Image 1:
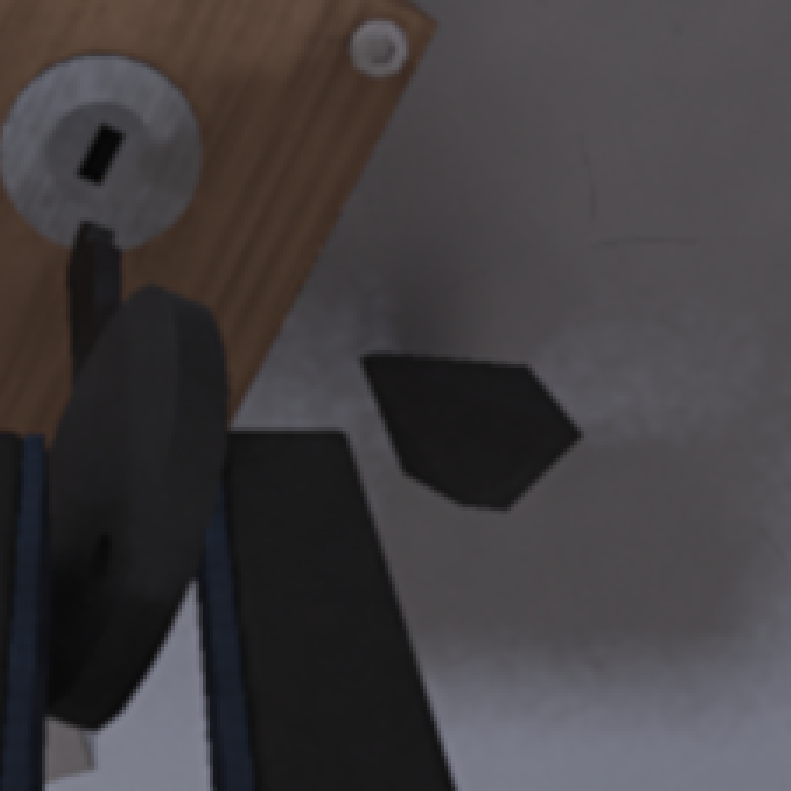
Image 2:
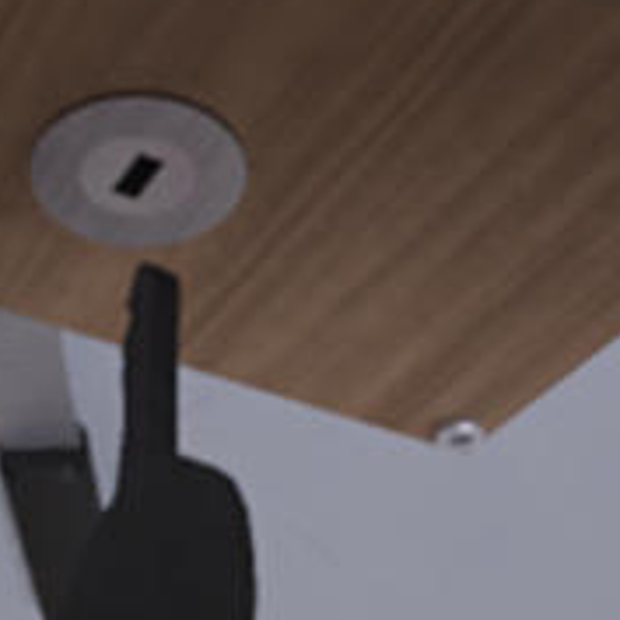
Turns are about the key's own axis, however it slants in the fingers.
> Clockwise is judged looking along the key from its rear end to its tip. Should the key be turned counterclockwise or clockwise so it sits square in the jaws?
counterclockwise
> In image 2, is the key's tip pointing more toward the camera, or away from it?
away
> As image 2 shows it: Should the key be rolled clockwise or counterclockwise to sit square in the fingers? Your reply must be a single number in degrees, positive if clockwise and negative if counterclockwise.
-26.1
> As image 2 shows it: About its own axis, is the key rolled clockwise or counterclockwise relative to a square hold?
clockwise
